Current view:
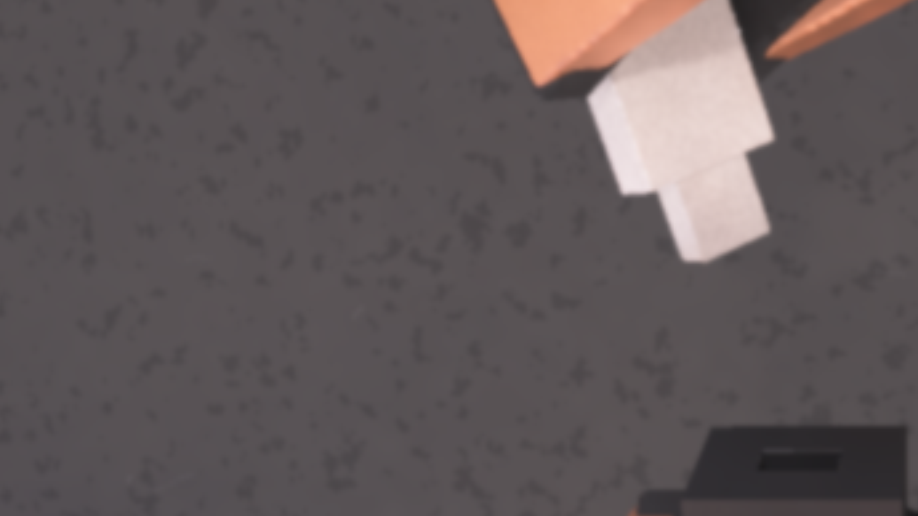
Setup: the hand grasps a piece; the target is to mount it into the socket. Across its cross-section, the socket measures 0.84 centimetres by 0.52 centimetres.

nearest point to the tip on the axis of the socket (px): [789, 254]
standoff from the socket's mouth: 22.4 mm
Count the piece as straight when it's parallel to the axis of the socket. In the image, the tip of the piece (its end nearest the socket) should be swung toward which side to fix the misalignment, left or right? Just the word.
left
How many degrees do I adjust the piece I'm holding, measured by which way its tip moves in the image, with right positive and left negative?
-16°
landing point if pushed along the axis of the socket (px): [740, 445]
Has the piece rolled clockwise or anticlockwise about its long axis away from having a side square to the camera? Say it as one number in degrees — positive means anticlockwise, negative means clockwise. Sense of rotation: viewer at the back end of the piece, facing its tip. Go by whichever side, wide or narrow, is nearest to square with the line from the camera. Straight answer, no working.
+25
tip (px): [726, 246]
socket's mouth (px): [799, 460]
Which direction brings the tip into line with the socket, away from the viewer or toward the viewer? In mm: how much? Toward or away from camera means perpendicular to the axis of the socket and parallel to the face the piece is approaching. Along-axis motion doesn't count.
toward, 4.9 mm
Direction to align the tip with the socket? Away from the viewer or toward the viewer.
toward
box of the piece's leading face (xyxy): [685, 231, 768, 261]
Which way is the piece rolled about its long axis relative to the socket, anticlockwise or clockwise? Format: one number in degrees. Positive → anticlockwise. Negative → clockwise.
+39
